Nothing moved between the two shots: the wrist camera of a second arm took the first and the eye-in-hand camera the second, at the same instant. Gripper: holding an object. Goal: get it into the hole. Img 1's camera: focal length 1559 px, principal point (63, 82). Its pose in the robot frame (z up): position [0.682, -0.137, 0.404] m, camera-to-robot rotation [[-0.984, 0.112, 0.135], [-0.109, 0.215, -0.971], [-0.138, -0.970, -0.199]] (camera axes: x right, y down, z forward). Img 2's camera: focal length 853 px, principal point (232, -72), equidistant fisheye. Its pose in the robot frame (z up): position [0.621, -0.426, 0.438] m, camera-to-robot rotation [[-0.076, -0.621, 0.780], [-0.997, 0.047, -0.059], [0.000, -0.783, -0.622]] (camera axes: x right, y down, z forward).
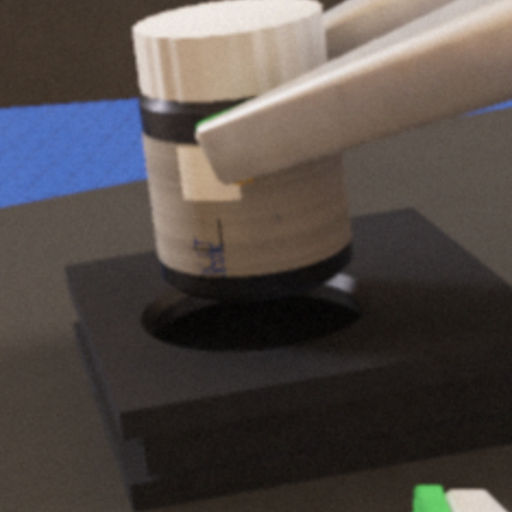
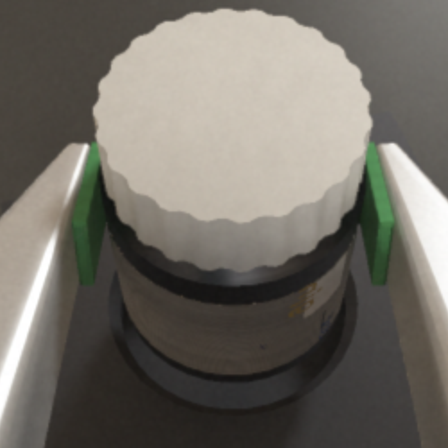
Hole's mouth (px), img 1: (255, 307)
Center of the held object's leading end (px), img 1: (257, 270)
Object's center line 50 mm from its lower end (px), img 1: (227, 21)
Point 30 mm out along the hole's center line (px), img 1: (237, 161)
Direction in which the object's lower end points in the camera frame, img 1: [0.14, 0.97, 0.20]
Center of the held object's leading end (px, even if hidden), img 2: (233, 288)
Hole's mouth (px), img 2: (233, 300)
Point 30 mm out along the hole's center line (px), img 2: (233, 215)
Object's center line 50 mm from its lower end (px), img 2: (232, 109)
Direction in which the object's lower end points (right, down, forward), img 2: [0.00, 0.78, 0.62]
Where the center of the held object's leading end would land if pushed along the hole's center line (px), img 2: (233, 307)
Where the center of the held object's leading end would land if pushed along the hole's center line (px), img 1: (262, 306)
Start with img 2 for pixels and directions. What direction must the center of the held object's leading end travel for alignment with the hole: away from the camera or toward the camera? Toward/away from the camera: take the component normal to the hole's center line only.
Away
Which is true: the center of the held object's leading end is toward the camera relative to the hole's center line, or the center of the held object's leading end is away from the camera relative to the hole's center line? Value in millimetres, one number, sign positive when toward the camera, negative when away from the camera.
+1
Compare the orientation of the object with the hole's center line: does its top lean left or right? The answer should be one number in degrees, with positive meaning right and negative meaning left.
-0.1
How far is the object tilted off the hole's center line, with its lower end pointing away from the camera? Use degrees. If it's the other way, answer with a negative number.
-0.2
